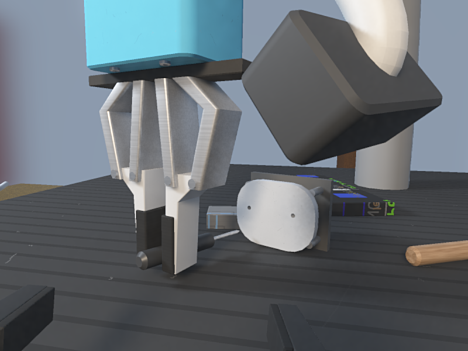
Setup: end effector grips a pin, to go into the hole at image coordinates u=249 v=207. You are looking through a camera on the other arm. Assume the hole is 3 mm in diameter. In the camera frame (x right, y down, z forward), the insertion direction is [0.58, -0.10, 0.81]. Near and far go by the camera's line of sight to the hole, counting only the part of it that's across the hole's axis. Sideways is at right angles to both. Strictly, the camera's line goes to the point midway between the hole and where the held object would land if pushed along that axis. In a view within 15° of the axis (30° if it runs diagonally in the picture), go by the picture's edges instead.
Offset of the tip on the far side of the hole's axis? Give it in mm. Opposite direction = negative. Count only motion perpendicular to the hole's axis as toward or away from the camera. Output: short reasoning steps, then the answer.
Tip at [239, 230], hole at [249, 207]
Gap along the axis ≈ 5.3 mm
Pushed straight in, it lands at [243, 229]
Its miss has a component of 12.9 px away from the camera
Scale that way ≈ 1.12 px/mm
Offset = 12.9 / 1.12 = 11.5 mm
Answer: +11.5
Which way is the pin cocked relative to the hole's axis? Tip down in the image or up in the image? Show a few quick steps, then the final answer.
Tip at [239, 230]
50 mm back along its center line: [188, 246]
If it were straight, that would be at [191, 251]
The difference has a component of 5.3 px up in the image
At about 1.7 px/mm, that's 5.3 / 1.7 = 3.1 mm
Its back end leans asin(3.1 / 50) = 4° that way, so its tip points down in the image
Answer: Down
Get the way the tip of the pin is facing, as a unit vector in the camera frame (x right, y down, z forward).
[0.62, -0.05, 0.78]
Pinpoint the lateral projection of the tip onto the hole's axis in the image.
[245, 209]
